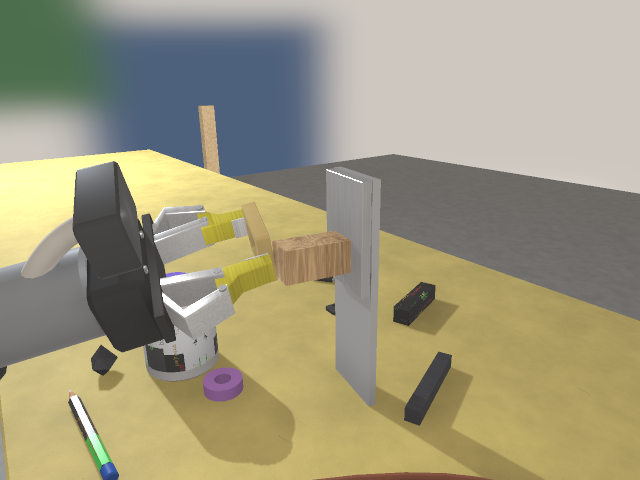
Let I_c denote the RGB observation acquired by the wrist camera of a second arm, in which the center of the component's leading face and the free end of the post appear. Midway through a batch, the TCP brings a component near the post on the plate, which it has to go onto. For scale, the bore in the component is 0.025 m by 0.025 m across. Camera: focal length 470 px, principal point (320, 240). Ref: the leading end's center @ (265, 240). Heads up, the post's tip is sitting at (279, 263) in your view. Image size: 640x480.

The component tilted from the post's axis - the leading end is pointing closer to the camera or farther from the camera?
closer

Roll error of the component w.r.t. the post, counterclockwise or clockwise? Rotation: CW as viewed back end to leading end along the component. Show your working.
Across its leading end, its midline runs from (261, 217) to (270, 261)
Matched to the post, that would run from (258, 212) to (272, 267)
So it's rolled about 20° clockwise
Answer: clockwise

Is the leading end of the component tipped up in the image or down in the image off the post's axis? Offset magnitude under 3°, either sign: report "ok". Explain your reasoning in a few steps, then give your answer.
Leading end at (265, 240)
10 mm back along its center line: (251, 244)
If it were straight, that would be at (251, 242)
The difference has a component of 1.7 px down in the image
At about 1.51 px/mm, that's 1.7 / 1.51 = 1.1 mm
Its back end leans asin(1.1 / 10) = 6° that way, so its leading end points up in the image
Answer: up
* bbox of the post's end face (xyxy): [272, 241, 286, 286]
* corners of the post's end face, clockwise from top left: (272, 241), (284, 251), (286, 286), (273, 273)
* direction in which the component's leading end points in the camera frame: [0.94, -0.28, 0.21]
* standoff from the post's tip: 8.1 mm
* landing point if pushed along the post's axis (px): (277, 238)
